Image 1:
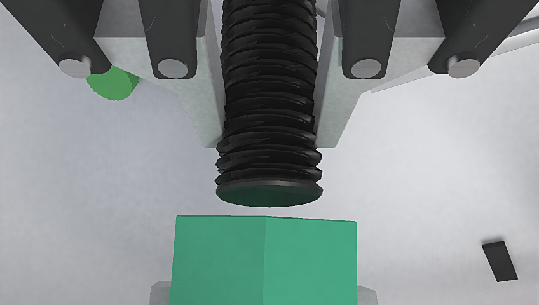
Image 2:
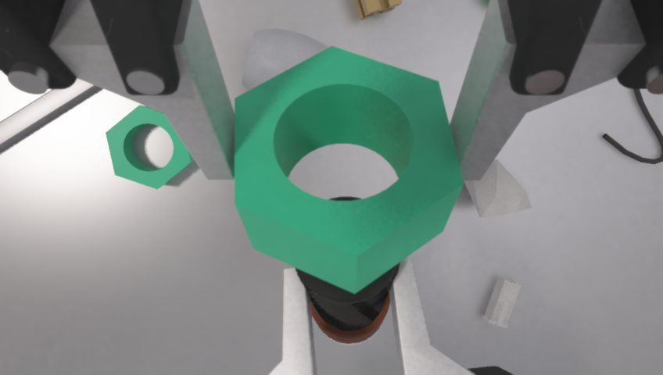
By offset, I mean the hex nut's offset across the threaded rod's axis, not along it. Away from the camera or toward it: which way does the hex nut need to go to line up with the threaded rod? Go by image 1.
toward
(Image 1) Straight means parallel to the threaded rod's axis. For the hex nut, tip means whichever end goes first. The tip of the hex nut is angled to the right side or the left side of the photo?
It is angled to the right side.
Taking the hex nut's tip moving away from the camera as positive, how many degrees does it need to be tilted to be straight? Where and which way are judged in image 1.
8°
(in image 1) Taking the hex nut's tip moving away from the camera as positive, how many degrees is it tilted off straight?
-8°
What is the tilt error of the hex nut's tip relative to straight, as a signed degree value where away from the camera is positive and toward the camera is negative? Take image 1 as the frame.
-8°
